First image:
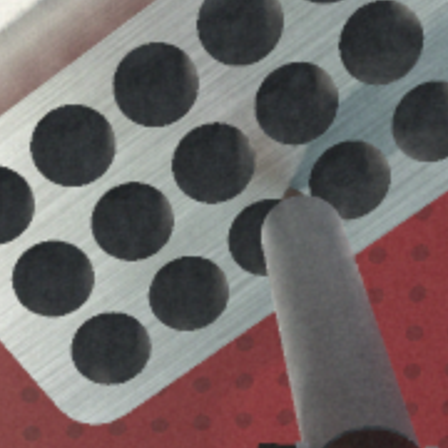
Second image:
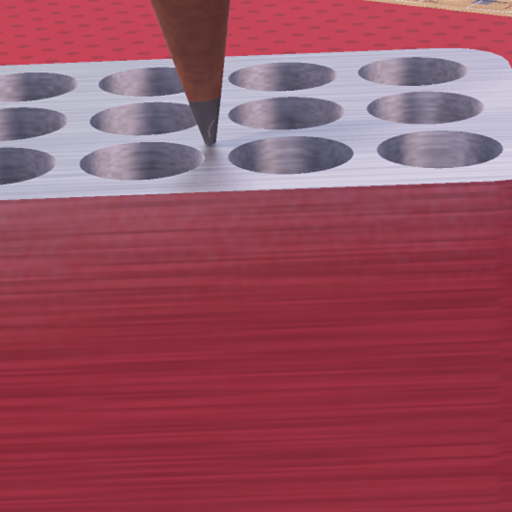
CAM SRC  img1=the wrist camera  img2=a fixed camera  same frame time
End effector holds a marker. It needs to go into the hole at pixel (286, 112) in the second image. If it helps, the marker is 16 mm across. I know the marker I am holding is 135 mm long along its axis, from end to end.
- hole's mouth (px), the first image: (296, 103)
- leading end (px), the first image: (290, 190)
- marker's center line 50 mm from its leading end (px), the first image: (314, 280)
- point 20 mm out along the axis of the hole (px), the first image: (317, 132)
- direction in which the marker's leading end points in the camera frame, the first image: [0.00, -0.42, 0.91]
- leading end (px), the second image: (210, 143)
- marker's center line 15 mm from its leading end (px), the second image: (196, 39)
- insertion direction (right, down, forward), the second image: [0.04, 0.93, 0.37]
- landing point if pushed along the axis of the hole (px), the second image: (210, 144)
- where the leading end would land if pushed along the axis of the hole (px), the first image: (290, 189)
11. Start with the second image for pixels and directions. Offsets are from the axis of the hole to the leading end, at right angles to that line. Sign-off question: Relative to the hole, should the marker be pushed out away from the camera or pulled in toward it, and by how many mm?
Out away from the camera, 15 mm
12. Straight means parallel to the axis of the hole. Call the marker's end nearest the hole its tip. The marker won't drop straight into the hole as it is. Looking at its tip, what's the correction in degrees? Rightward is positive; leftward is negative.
-5°
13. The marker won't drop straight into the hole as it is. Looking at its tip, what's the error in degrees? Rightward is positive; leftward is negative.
+5°
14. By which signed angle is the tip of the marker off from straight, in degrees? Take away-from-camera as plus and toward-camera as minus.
-4°
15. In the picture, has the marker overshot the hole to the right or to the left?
It has overshot to the left.
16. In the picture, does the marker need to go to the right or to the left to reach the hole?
It needs to go to the right.
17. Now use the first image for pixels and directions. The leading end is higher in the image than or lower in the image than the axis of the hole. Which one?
lower
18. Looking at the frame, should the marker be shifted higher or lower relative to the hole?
Higher
